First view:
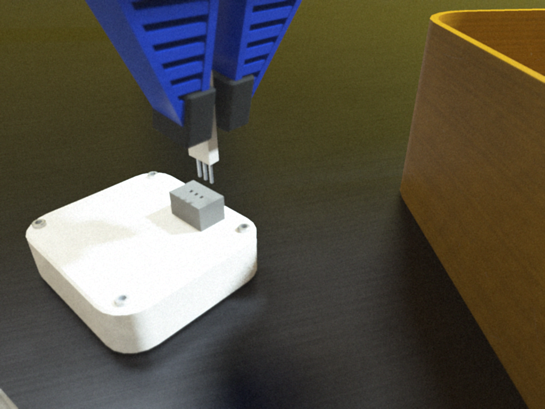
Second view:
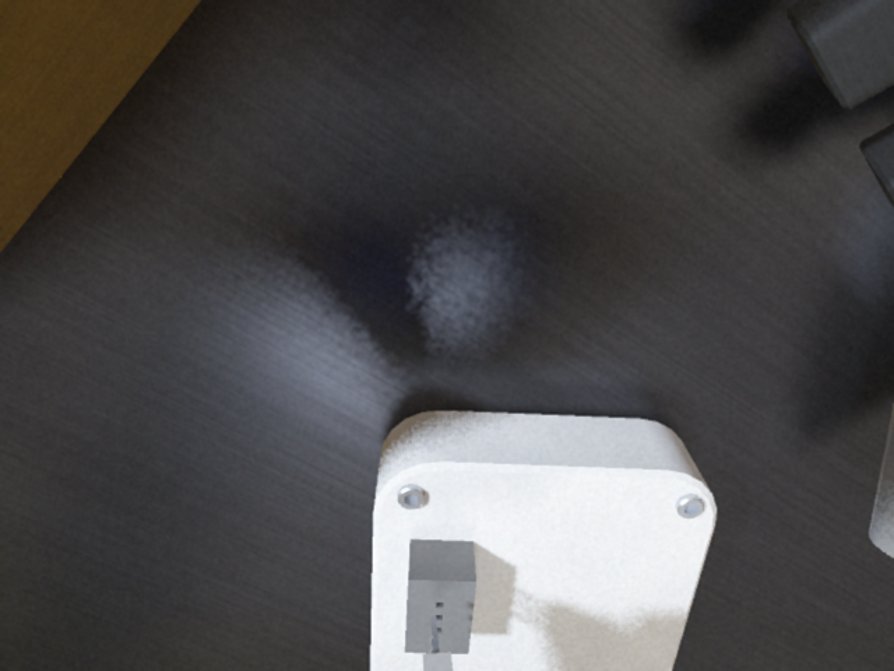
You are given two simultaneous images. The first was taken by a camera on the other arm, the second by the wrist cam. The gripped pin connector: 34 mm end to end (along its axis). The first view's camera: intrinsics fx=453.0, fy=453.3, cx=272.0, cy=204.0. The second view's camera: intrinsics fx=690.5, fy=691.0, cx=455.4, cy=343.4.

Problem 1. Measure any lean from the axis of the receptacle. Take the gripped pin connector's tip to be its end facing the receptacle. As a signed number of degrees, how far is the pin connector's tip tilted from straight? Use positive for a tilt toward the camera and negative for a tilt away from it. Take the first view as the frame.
-5.2°
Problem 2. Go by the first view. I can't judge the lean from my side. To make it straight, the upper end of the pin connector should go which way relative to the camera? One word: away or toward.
away
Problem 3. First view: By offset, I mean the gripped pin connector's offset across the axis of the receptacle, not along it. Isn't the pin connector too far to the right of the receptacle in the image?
Yes
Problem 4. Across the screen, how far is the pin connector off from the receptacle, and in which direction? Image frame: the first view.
3.5 mm to the right
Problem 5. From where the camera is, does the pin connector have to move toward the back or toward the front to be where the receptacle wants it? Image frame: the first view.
back
